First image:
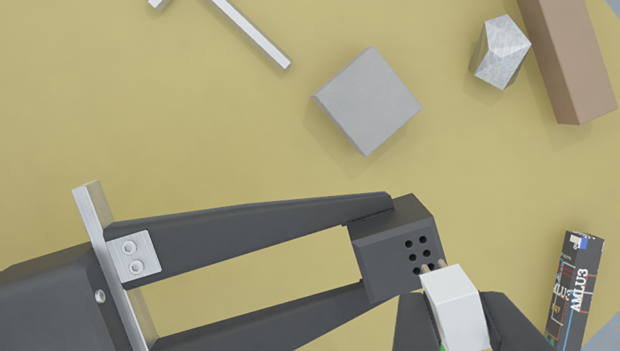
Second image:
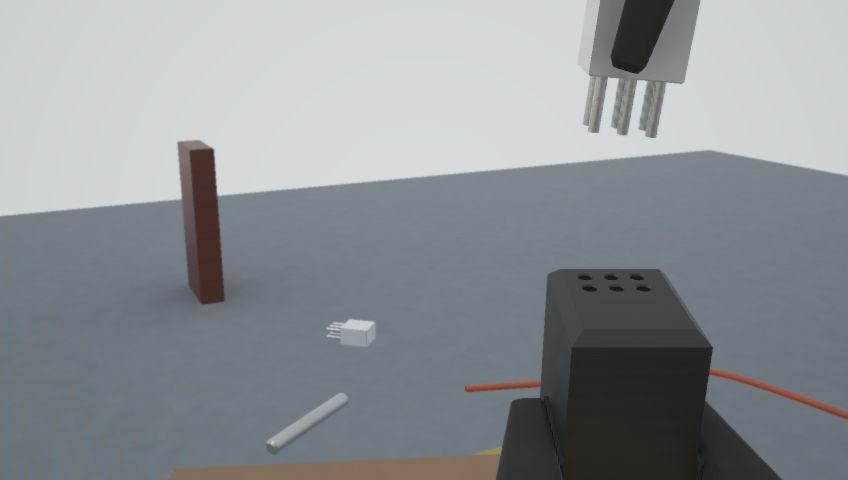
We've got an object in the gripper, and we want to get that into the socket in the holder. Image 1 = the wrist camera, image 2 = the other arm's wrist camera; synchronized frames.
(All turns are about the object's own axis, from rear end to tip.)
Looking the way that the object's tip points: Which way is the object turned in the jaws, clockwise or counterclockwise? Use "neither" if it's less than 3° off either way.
counterclockwise
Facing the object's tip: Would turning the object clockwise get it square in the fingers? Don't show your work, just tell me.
no
